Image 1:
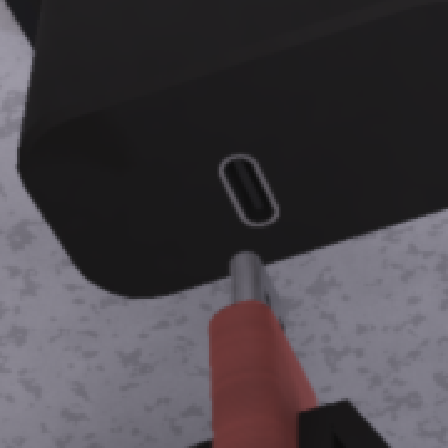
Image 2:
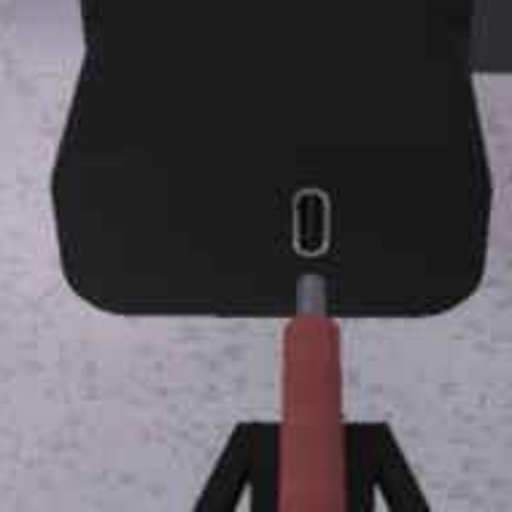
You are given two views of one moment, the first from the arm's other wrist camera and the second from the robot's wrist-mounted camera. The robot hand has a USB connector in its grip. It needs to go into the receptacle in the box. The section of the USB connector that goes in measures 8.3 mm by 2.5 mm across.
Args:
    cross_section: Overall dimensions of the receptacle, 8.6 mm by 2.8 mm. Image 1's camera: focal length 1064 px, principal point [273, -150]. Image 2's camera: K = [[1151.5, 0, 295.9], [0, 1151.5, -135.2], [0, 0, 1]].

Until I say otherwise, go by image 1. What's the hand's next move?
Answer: It's lined up and straight, so push it straight in.
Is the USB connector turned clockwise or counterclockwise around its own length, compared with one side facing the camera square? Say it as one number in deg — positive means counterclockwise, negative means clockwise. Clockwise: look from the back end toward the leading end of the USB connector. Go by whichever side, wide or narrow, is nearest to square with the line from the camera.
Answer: +15
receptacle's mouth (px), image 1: [249, 191]
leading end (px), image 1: [257, 283]
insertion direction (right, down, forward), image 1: [-0.09, -0.47, 0.88]
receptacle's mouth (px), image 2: [310, 222]
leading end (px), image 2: [311, 303]
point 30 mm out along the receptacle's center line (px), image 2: [310, 502]
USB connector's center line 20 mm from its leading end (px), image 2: [312, 505]
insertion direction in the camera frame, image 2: [0.01, -0.48, 0.88]
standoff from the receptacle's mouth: 10 mm
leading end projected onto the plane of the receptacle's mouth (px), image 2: [311, 223]
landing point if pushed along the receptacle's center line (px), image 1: [248, 190]
